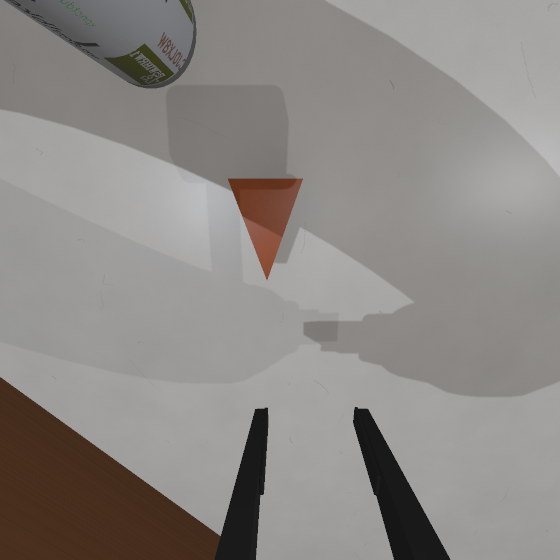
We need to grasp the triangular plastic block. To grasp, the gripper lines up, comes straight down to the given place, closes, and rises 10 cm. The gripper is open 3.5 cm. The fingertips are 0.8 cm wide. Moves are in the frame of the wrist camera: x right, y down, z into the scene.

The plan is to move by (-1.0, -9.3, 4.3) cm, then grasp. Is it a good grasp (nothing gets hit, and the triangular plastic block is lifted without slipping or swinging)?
No

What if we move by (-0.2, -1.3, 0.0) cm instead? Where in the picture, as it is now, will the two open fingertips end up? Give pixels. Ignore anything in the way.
(264, 382) and (349, 382)

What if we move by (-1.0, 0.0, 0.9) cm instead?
(247, 404) and (325, 404)

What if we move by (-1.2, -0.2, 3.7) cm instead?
(249, 377) and (312, 377)

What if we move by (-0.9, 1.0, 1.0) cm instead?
(248, 425) and (326, 425)

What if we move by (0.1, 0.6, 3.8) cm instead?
(272, 391) and (335, 391)

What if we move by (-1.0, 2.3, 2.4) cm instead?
(250, 436) and (320, 436)
